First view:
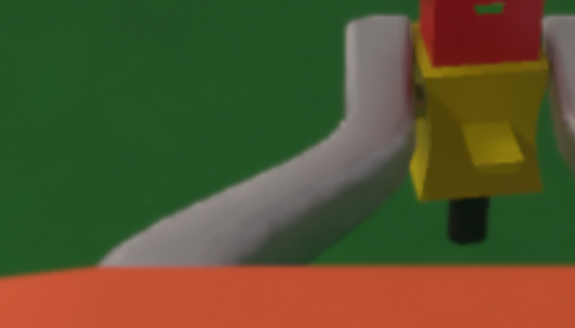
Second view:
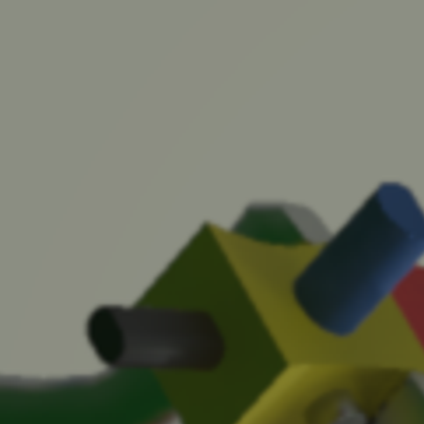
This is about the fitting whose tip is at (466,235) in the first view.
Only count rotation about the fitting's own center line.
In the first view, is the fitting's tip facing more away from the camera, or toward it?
Away

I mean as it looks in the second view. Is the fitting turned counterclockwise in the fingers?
No
